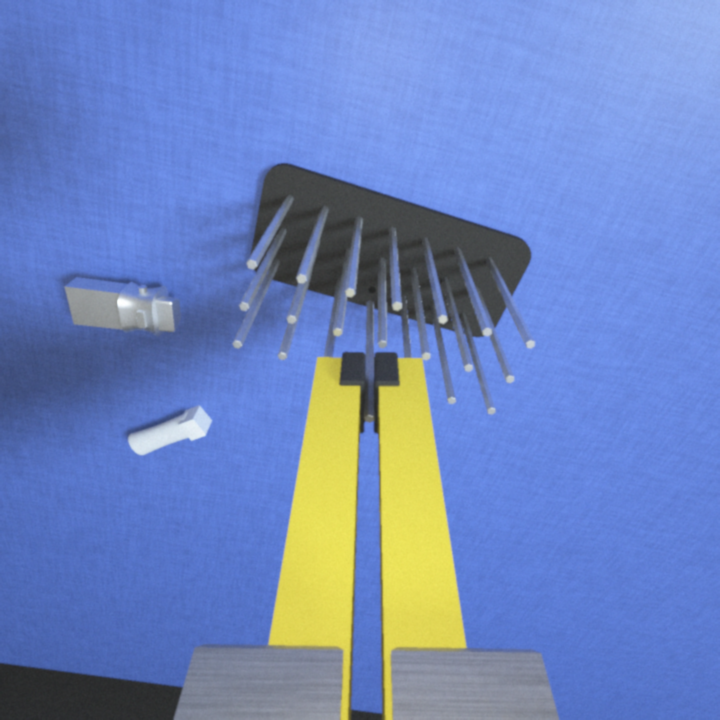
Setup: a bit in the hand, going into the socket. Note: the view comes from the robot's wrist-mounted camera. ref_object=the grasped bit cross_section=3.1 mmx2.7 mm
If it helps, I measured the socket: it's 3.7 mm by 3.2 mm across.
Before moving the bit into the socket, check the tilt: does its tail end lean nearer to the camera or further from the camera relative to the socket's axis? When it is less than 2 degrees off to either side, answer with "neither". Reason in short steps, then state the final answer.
If it were straight, the bit would be seen about 27° from end-on
It's seen about 28° from end-on
Its tail end leans 28 - 27 = 1° further from the camera, so its tip points nearer to the camera
Final answer: neither
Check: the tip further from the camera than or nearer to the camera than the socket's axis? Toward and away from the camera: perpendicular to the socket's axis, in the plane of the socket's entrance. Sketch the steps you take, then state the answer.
Tip at (370, 303), socket at (372, 289)
Gap along the axis ≈ 17.3 mm
Pushed straight in, it lands at (370, 285)
Its miss has a component of 4.6 px nearer to the camera
Scale that way ≈ 2.09 px/mm
Offset = 4.6 / 2.09 = 2.2 mm
Final answer: Nearer
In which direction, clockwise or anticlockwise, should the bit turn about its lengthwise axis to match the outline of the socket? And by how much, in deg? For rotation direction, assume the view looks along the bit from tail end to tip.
Hard to tell from this view: somewhere between 26 degrees clockwise and 10 degrees anticlockwise. A closer look or another angle would help.
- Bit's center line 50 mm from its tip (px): (369, 376)
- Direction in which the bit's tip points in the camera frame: [0.01, -0.56, 0.83]
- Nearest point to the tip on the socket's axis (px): (371, 308)
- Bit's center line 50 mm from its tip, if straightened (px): (367, 374)
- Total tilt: 1 degree
